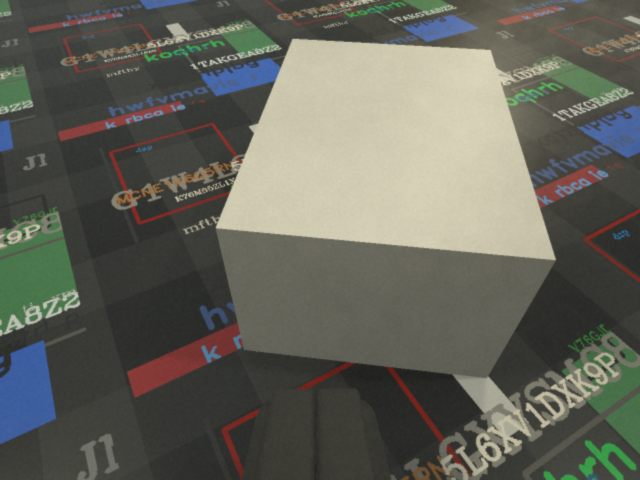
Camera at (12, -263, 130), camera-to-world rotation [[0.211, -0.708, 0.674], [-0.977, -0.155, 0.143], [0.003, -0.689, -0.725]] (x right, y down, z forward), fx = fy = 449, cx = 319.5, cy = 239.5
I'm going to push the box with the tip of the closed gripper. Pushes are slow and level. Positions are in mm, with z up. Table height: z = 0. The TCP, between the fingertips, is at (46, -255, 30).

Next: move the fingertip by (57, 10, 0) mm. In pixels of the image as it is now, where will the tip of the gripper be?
(323, 245)

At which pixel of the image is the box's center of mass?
(377, 187)

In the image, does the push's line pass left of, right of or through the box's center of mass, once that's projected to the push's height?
Left of it

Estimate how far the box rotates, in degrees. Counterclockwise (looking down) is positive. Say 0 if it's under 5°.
-6
